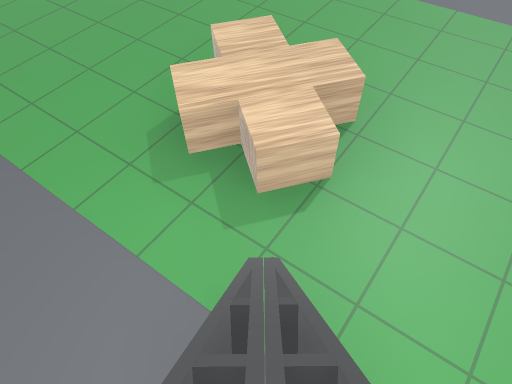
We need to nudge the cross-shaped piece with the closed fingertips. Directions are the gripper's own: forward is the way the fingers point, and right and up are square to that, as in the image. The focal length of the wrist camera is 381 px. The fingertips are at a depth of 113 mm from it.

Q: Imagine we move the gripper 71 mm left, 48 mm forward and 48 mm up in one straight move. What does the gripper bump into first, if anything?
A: Nothing
